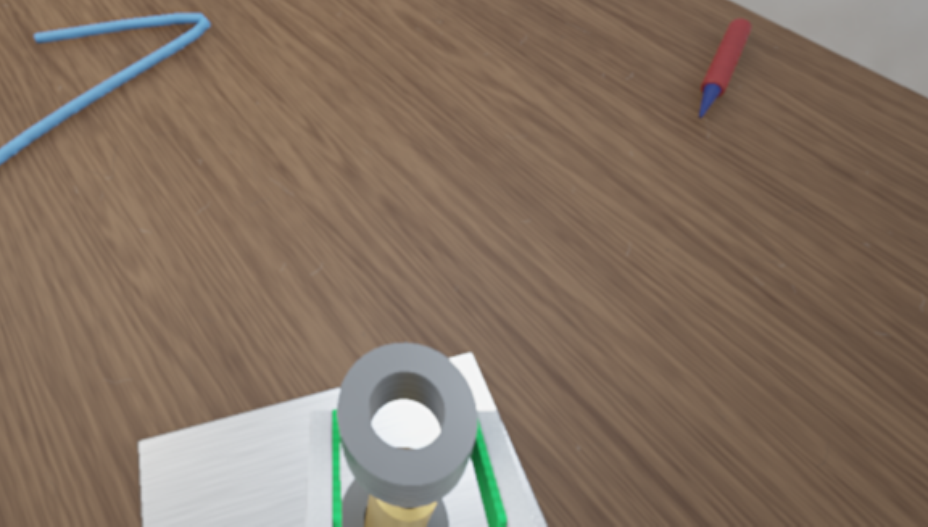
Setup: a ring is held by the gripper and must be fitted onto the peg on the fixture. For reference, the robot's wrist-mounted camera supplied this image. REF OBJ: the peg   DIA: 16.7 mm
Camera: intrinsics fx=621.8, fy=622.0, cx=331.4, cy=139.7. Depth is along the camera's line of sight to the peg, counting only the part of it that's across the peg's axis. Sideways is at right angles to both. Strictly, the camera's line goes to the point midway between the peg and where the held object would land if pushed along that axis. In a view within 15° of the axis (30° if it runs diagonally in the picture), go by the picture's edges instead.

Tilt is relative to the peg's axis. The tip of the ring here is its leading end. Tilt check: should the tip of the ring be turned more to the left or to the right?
left
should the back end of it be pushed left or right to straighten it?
right
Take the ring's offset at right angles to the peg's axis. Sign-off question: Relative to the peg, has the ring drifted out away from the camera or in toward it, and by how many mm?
Out away from the camera, 9.2 mm
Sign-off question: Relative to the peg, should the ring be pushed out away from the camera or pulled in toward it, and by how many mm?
In toward the camera, 9.2 mm
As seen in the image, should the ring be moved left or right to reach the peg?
Right
